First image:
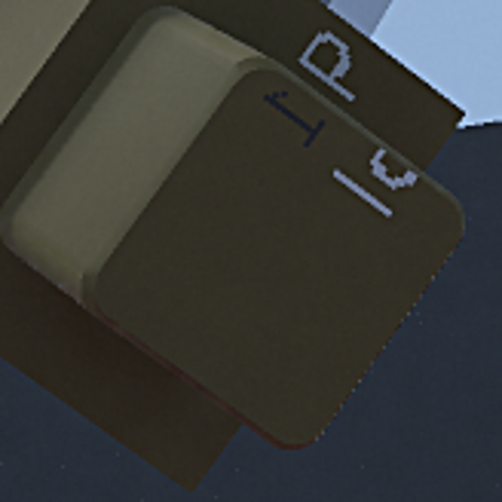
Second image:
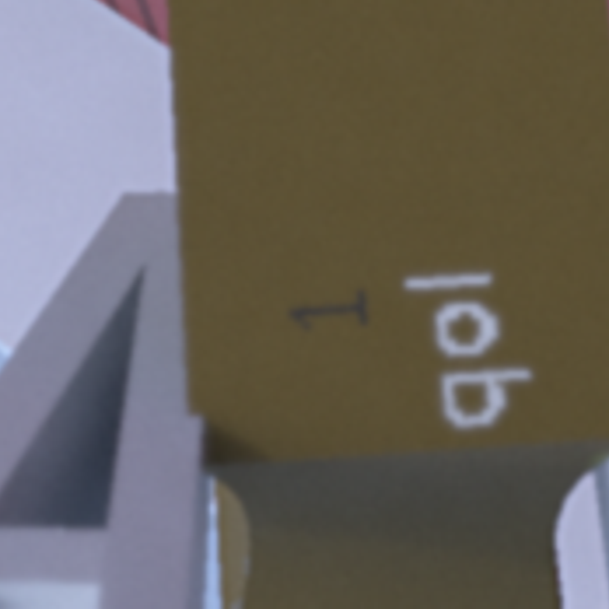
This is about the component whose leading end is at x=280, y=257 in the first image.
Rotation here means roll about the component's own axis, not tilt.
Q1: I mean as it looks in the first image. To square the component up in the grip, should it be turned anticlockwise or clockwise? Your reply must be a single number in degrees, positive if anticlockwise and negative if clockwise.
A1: 5

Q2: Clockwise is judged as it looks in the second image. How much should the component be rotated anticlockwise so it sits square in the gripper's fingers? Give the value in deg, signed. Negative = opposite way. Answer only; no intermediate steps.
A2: -5
